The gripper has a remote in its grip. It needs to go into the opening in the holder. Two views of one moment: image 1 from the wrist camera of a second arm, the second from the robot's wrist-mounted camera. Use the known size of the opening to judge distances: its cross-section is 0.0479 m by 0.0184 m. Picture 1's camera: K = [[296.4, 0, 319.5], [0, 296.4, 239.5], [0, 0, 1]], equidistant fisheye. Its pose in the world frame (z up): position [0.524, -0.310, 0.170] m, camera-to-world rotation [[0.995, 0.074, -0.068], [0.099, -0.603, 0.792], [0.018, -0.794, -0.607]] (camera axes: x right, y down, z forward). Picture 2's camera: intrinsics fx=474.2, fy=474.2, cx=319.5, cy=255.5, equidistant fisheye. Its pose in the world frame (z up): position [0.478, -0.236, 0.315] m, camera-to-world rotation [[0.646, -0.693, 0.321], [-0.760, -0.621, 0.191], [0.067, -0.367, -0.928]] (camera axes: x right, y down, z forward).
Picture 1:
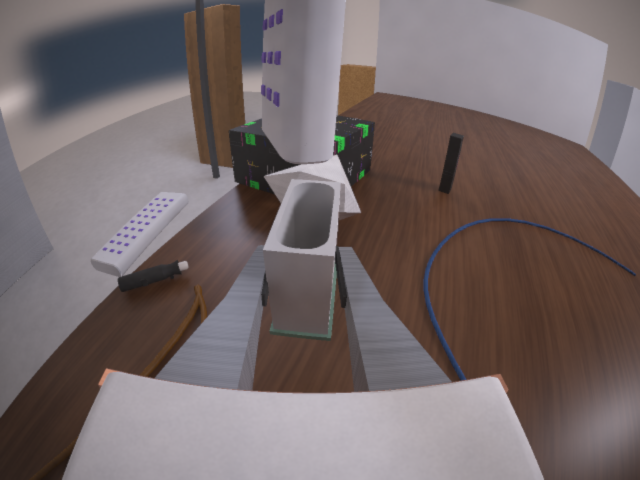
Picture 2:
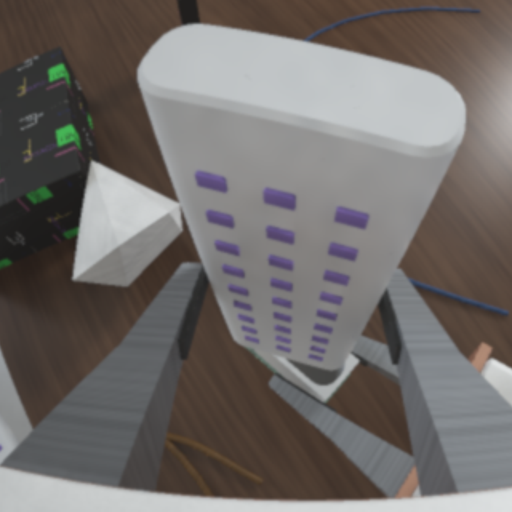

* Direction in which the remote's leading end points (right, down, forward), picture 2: [-0.06, 0.42, 0.91]
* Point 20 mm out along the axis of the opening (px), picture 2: [298, 331]
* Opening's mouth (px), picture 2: [297, 341]
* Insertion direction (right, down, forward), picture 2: [-0.07, 0.37, 0.92]
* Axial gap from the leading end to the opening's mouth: 0.027 m
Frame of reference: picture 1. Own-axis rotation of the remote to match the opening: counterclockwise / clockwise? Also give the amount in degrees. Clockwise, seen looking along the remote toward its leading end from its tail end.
25 deg clockwise
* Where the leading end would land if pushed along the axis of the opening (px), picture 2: [289, 352]
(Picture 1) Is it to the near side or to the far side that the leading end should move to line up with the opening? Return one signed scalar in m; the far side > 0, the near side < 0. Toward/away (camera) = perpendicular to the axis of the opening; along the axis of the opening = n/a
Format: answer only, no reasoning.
0.000
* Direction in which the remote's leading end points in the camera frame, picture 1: [-0.06, 0.81, 0.58]
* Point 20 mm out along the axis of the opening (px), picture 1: [309, 161]
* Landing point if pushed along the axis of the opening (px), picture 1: [293, 209]
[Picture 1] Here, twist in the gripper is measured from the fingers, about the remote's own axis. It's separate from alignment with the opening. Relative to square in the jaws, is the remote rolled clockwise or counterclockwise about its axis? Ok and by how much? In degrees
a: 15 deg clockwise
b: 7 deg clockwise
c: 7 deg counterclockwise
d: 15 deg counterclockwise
a
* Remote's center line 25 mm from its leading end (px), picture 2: [290, 319]
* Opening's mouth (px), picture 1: [308, 209]
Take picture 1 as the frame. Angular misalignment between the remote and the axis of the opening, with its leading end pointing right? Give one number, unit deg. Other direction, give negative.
-2
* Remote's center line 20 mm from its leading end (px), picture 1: [294, 84]
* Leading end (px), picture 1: [292, 142]
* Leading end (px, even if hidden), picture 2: [290, 339]
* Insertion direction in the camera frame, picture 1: [-0.03, 0.79, 0.61]
